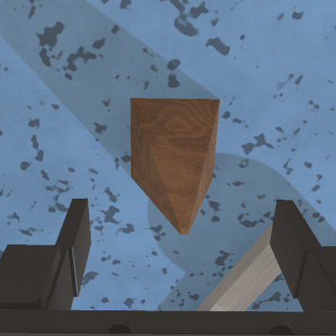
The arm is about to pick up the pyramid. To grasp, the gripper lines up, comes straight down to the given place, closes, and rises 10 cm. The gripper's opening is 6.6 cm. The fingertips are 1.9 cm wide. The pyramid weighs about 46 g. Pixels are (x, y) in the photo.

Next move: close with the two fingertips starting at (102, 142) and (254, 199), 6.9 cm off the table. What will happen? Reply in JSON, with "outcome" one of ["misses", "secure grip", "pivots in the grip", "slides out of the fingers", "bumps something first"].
{"outcome": "slides out of the fingers"}
